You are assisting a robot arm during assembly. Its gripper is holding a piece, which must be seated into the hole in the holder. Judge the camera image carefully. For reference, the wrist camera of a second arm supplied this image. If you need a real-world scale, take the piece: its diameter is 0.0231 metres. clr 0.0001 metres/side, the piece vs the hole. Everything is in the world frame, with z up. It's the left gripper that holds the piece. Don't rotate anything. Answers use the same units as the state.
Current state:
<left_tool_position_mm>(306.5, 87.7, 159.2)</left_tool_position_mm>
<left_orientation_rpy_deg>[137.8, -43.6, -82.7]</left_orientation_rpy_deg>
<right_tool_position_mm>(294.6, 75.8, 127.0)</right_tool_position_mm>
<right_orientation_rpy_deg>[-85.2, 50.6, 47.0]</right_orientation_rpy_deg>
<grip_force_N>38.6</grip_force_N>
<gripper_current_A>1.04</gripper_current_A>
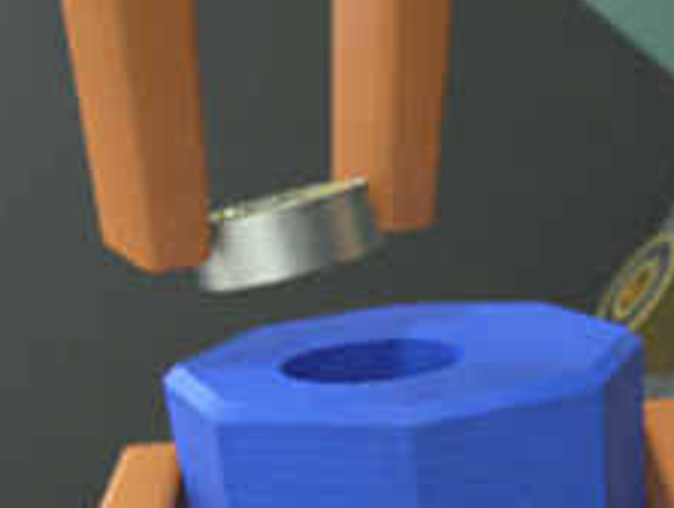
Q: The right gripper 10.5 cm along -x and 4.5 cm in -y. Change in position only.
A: (-105.0, -45.0, 0.0)
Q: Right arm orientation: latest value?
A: [-85.2, 50.6, 47.0]
